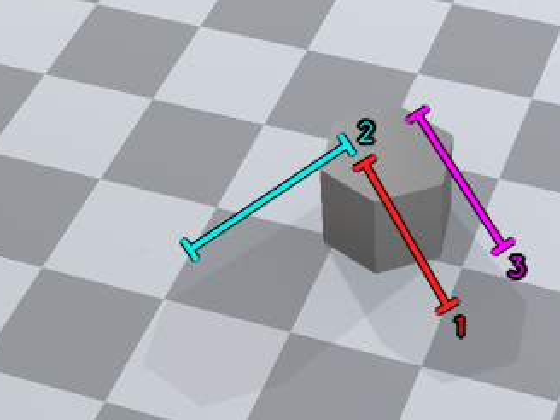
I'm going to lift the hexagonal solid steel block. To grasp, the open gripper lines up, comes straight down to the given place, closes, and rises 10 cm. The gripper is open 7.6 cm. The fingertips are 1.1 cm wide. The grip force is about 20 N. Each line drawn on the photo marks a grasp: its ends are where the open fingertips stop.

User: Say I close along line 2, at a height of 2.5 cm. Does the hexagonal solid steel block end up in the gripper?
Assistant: No
